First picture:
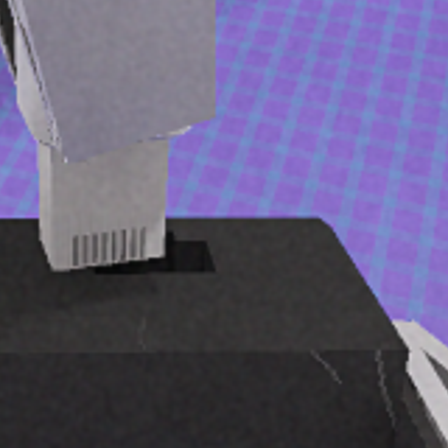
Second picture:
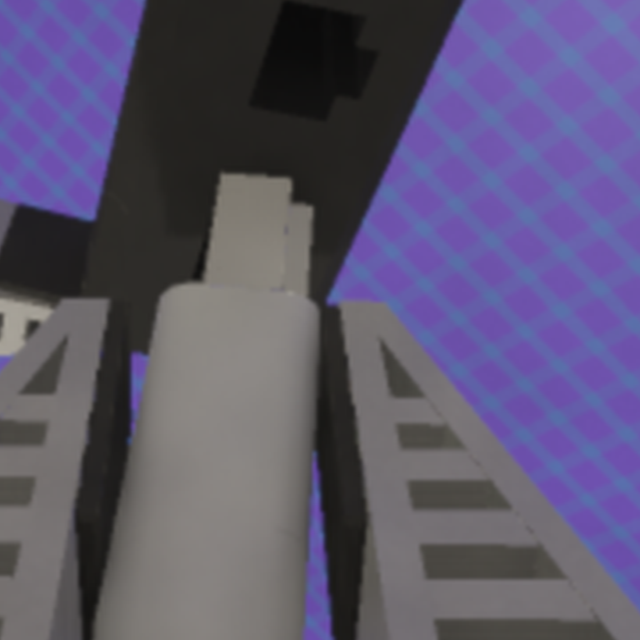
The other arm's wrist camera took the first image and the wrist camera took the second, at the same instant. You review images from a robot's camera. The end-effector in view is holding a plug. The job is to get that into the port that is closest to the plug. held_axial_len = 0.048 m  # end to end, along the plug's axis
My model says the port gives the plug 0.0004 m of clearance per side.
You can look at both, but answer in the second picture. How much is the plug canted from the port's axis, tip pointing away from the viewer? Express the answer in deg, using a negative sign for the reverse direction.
1

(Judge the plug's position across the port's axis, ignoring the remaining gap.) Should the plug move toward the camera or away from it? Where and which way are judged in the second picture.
away

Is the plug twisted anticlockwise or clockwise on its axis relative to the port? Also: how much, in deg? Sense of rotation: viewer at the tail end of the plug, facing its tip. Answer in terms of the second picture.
13° anticlockwise

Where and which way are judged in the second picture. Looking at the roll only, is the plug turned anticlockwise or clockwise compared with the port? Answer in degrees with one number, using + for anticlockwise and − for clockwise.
13

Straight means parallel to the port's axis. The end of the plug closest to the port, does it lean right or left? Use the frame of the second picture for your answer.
It leans right.

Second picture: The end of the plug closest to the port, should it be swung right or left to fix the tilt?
It should be swung left.
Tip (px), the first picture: (100, 248)
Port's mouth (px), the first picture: (152, 256)
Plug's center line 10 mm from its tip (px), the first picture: (101, 163)
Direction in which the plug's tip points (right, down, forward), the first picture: [0.00, 0.89, 0.45]
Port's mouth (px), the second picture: (239, 247)
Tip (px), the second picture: (255, 217)
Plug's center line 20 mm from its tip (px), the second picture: (233, 389)
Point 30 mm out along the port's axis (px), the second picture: (230, 530)
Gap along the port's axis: 0.8 mm
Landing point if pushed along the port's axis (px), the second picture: (255, 211)
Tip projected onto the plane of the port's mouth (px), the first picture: (100, 255)
